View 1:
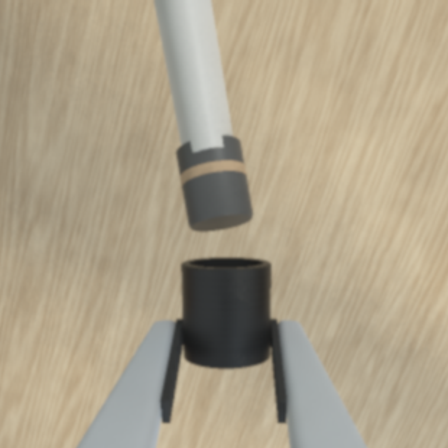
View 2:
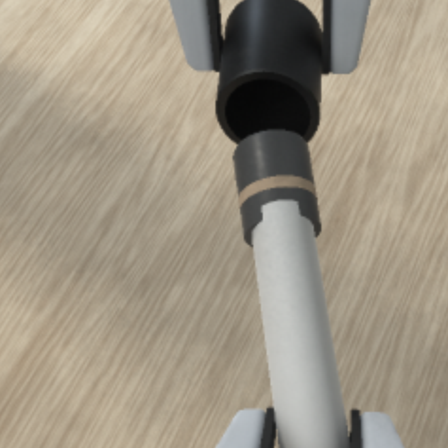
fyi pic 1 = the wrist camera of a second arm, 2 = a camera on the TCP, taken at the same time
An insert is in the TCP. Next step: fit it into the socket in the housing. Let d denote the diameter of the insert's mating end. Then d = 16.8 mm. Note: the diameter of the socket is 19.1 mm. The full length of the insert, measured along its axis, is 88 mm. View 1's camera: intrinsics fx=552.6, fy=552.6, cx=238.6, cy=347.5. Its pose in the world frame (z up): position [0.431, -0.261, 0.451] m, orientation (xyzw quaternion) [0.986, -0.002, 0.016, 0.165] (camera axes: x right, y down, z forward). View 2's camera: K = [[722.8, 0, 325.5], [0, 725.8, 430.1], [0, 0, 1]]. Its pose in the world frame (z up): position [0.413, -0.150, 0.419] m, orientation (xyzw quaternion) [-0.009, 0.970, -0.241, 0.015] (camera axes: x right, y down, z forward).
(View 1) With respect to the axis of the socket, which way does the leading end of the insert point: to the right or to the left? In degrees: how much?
10 deg right
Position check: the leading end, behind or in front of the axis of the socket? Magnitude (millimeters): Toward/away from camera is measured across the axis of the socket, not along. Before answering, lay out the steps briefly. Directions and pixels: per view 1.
View 1: leading end at [221, 223], socket at [226, 262]
View 2: leading end at [270, 151], socket at [267, 116]
Let g be the gap along the axis, d the offset away from view 1's camera, and s the offset to the right in view 1
s ≈ -1.1 mm
In view 1 it looks 9.8 mm out along the axis: 0.99 g + 0.13 d = 9.8
In view 2 it looks 6.9 mm out along the axis: 0.66 g + 0.74 d + 0.12 s = 6.9
Solving: g = 9.8 mm, d = 0.8 mm
=> 0.8 mm behind
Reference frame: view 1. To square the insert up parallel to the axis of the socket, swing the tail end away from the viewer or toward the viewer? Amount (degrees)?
16 deg toward
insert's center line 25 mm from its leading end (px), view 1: [204, 126]
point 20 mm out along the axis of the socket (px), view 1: [225, 181]
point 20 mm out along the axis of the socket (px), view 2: [262, 184]
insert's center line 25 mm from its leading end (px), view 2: [286, 259]
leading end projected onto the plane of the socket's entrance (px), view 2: [273, 118]
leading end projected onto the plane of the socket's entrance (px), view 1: [221, 262]
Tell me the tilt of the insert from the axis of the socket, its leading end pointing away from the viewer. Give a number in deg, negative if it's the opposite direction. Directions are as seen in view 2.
-15
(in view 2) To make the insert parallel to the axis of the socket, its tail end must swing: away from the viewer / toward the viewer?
toward
